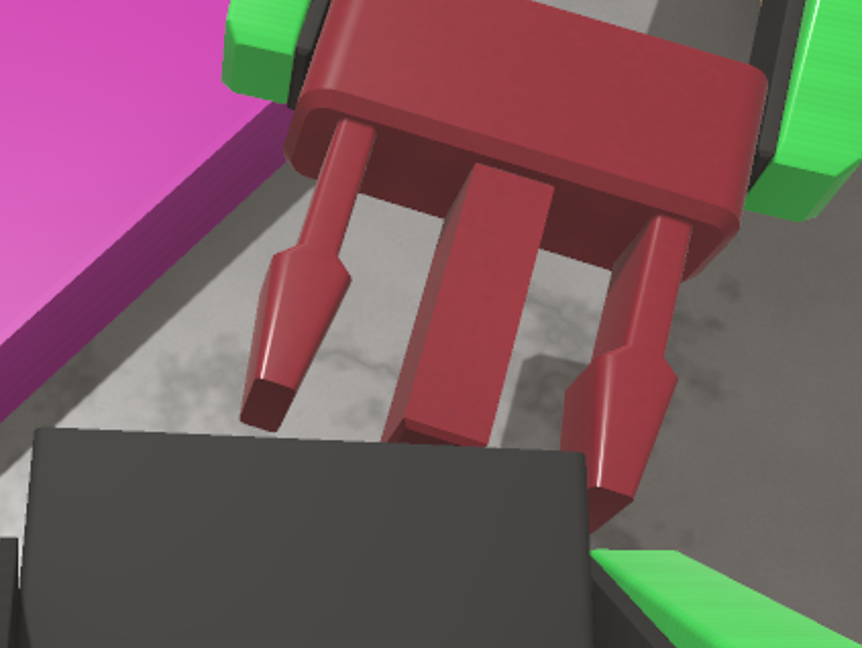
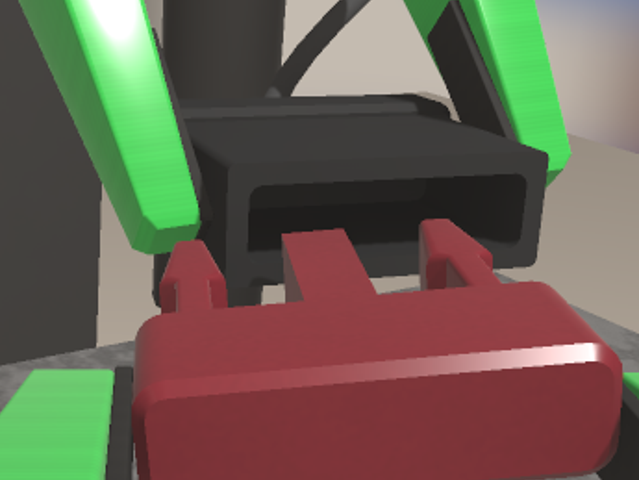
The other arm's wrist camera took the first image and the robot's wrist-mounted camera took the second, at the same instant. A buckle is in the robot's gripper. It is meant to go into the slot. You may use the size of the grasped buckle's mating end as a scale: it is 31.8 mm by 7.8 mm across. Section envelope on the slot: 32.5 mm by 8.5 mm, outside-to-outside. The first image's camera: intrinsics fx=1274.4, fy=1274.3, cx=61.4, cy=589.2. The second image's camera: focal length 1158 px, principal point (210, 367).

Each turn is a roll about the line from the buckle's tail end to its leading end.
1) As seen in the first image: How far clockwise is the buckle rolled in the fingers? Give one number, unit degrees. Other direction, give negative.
5.8
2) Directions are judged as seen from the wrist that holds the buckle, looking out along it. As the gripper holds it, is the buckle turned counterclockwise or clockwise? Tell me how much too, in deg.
Counterclockwise, 5.8°
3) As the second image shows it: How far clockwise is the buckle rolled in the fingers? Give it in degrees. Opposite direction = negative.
-5.8
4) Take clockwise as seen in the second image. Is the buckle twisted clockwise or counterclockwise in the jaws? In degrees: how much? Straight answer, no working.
Counterclockwise, 5.8°
